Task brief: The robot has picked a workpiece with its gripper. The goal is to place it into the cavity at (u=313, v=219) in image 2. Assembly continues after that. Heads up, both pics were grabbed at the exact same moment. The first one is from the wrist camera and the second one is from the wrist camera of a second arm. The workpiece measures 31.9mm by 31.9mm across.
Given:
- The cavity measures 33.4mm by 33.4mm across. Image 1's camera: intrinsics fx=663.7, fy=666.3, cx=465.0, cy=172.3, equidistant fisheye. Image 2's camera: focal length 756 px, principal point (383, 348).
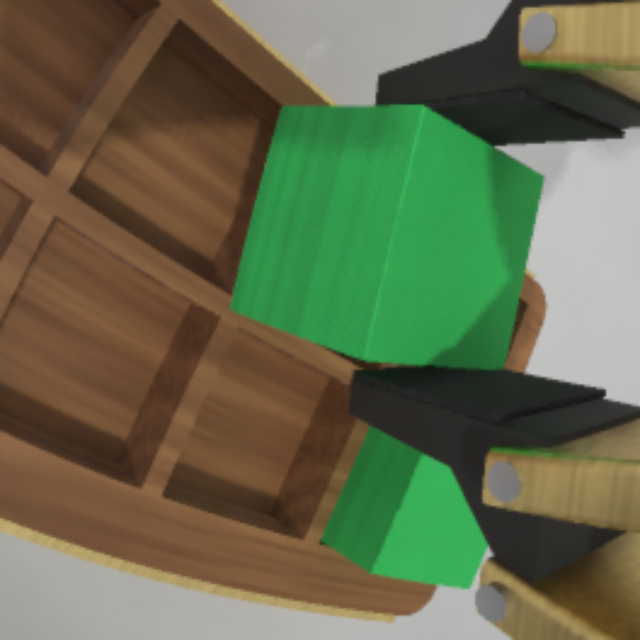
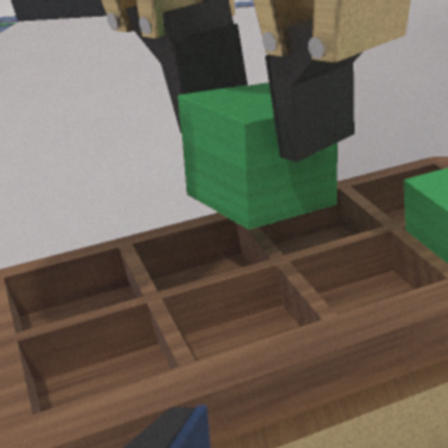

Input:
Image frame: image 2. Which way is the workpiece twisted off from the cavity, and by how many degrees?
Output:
Counterclockwise, 16°
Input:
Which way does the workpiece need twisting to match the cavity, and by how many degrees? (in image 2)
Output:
Clockwise, 16°
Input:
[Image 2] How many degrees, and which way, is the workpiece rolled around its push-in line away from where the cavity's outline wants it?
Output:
16° counterclockwise.
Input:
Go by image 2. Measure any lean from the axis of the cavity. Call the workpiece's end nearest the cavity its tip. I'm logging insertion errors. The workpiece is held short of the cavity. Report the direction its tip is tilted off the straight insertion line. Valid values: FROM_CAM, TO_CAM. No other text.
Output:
TO_CAM
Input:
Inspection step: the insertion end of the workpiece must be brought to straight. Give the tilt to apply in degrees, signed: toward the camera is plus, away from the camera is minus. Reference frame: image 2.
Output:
-3°
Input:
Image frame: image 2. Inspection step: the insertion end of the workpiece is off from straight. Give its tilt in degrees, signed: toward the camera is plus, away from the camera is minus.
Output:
3°
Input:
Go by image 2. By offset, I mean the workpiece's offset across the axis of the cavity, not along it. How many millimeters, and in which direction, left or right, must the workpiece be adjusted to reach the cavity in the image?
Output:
15 mm, right
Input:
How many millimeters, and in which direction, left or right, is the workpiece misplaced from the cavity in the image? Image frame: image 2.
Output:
15 mm, left
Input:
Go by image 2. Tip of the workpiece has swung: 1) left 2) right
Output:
1
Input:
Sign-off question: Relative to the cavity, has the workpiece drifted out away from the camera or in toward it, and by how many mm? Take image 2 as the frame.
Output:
In toward the camera, 5 mm
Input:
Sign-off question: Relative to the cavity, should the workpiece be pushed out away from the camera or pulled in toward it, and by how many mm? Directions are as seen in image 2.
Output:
Out away from the camera, 5 mm
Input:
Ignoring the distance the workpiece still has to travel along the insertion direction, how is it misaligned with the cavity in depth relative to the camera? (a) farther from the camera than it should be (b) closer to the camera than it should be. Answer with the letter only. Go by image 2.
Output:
b
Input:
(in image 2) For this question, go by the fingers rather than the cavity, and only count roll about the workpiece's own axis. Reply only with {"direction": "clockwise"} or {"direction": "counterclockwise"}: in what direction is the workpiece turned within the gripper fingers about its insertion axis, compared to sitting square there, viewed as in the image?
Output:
{"direction": "clockwise"}
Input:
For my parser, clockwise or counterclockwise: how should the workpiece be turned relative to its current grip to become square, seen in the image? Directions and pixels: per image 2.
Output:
counterclockwise
